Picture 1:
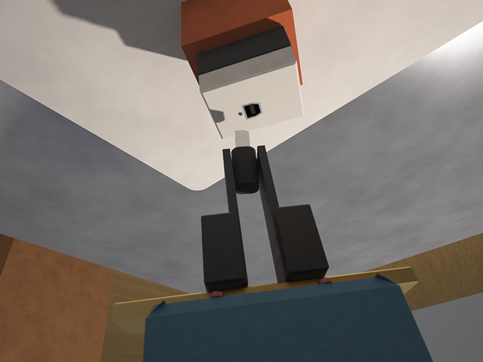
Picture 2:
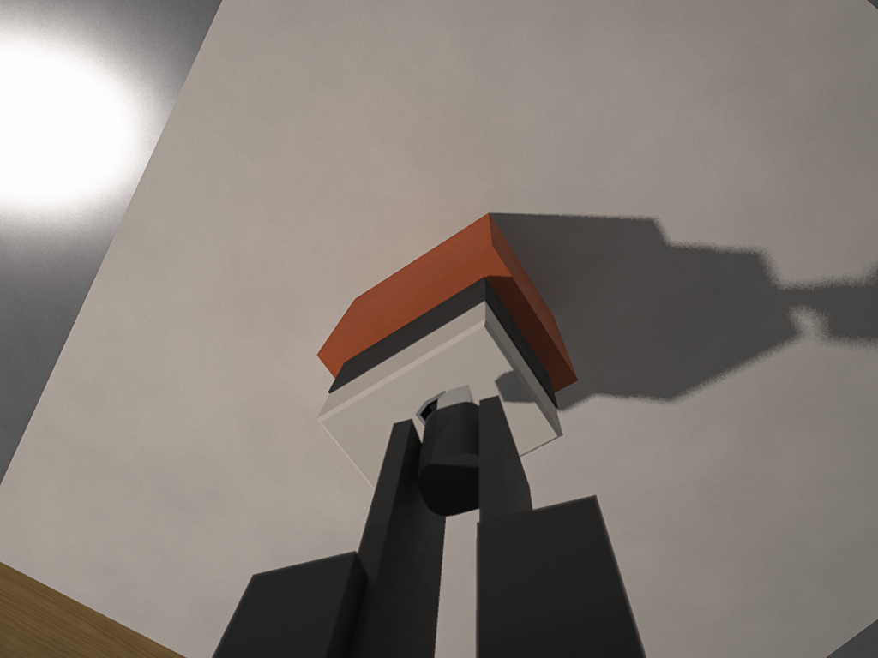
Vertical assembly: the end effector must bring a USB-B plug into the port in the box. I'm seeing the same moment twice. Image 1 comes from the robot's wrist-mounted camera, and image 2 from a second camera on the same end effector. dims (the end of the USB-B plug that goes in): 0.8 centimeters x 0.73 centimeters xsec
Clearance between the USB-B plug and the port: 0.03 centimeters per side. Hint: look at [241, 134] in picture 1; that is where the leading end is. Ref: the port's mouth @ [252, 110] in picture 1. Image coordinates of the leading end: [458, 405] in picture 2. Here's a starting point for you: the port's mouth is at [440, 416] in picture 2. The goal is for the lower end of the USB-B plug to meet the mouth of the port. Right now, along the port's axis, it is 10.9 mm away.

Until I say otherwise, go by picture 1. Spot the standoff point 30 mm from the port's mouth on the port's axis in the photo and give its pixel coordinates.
[261, 150]
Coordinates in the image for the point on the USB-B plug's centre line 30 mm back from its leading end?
[245, 181]
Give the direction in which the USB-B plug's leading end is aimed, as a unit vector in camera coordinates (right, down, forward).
[-0.06, -0.83, 0.55]
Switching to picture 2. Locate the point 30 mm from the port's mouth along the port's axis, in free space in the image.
[430, 492]
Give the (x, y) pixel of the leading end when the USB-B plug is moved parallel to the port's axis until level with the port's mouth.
[459, 383]
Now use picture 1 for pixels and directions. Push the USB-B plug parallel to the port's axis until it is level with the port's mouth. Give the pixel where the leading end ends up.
[239, 121]
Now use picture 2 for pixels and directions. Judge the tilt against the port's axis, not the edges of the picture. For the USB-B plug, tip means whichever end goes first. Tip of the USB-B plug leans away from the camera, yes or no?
Yes
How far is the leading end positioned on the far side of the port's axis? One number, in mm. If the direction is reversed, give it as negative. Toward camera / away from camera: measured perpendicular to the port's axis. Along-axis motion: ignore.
-9
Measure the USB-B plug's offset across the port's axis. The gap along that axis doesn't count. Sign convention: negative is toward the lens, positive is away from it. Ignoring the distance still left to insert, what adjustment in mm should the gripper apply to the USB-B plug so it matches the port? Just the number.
9
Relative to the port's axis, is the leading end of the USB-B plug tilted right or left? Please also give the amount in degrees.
left, 1 degree
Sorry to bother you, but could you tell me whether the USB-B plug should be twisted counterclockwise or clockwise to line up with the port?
Counterclockwise
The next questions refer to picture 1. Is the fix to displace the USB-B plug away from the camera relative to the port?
No
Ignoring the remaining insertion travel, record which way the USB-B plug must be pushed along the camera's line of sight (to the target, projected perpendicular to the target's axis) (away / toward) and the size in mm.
Toward, 6 mm
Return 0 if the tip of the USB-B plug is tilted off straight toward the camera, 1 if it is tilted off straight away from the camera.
0
